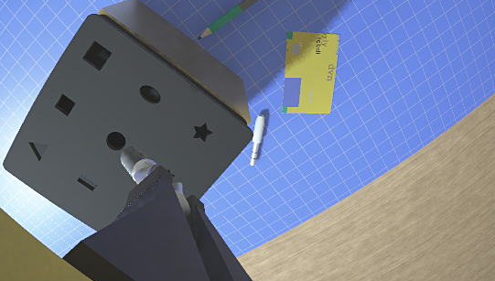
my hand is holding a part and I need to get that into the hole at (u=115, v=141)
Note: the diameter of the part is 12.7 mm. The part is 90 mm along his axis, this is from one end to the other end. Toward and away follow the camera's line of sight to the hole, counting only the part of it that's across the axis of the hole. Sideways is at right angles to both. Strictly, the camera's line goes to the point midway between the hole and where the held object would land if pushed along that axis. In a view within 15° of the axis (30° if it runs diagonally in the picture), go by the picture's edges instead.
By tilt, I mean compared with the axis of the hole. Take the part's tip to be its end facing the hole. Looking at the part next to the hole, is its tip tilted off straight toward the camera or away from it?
Its tip is tilted off away from the camera.
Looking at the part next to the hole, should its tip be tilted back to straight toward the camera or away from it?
Its tip should be tilted back toward the camera.
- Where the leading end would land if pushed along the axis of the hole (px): (136, 140)
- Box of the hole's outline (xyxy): [106, 131, 125, 150]
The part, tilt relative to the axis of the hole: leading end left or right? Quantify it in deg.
11° left
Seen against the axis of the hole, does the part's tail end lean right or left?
Right
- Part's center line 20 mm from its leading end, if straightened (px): (126, 172)
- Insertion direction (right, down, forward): [-0.07, -0.35, 0.94]
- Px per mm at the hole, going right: 1.5
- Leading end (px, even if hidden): (131, 157)
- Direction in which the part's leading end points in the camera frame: [-0.38, -0.13, 0.92]
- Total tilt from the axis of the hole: 22°
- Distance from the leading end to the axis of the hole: 13.7 mm
